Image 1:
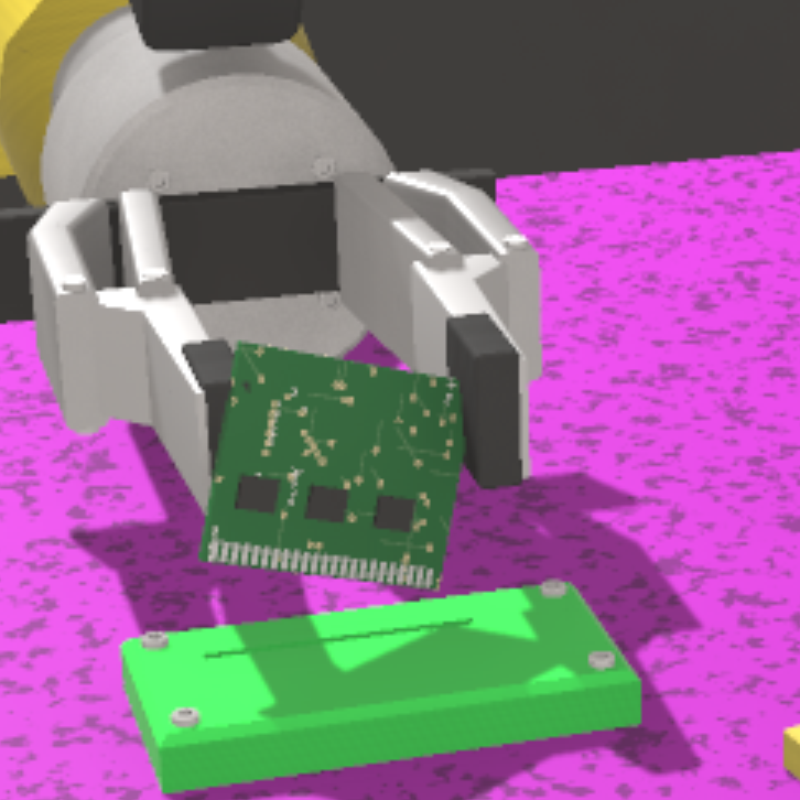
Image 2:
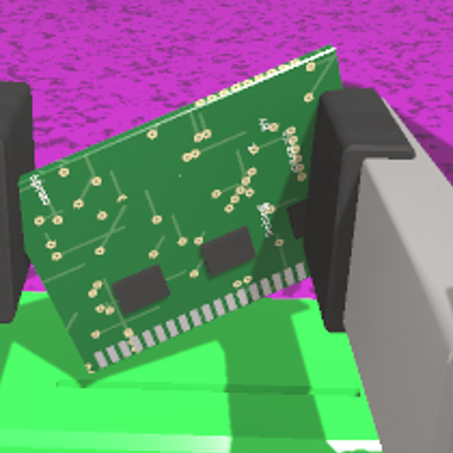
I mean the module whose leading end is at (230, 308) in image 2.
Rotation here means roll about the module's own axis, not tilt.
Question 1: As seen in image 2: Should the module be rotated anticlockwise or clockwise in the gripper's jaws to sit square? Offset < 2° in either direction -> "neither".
Clockwise
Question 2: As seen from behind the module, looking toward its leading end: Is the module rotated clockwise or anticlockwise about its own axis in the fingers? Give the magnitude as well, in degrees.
19° anticlockwise
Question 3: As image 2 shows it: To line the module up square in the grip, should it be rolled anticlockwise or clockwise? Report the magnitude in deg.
19° clockwise
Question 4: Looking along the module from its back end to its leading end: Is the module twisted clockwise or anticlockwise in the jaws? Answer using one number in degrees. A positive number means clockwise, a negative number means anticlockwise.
-19
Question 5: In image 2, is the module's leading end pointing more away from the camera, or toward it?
Away
